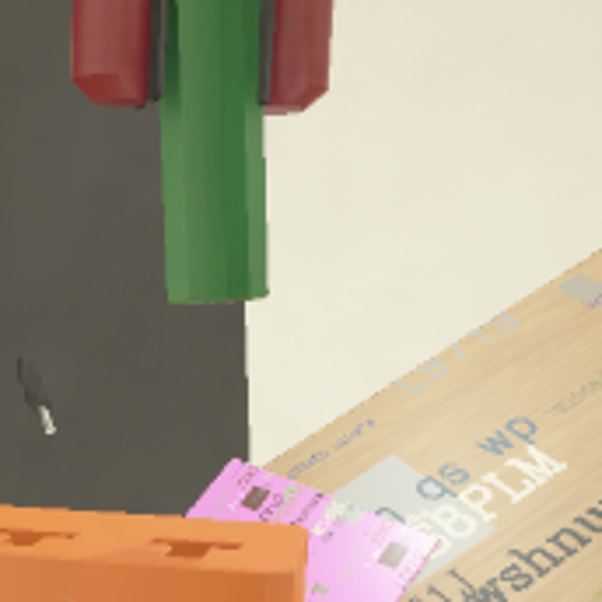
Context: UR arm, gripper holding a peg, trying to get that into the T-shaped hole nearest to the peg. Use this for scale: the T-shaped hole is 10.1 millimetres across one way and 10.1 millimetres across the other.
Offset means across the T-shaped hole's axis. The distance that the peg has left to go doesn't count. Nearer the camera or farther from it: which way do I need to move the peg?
Nearer the camera.

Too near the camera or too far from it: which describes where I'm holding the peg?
Too far from it.

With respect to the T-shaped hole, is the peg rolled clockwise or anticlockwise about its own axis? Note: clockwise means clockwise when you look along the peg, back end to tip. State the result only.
Clockwise

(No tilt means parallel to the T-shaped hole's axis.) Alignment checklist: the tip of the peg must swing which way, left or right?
left

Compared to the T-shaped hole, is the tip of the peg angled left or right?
Right.

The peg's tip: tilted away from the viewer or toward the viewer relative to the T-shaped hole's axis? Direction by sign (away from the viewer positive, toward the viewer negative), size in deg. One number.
-1
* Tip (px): (207, 303)
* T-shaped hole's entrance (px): (189, 548)
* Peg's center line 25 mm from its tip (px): (199, 58)
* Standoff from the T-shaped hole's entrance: 26 mm
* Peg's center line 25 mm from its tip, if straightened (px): (218, 56)
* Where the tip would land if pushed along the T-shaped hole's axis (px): (197, 540)
